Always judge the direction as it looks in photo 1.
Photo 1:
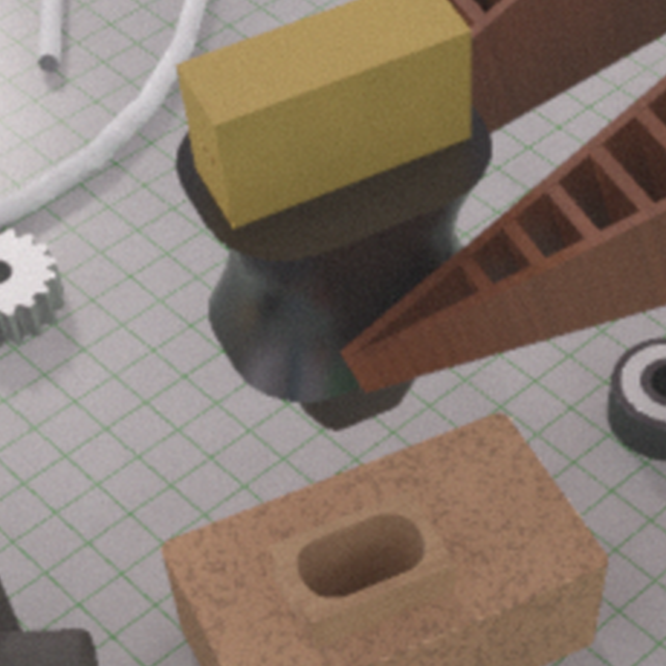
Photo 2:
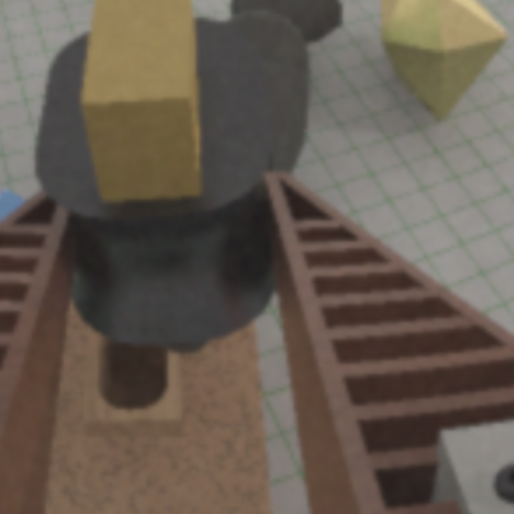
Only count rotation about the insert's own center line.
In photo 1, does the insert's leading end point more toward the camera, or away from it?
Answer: away
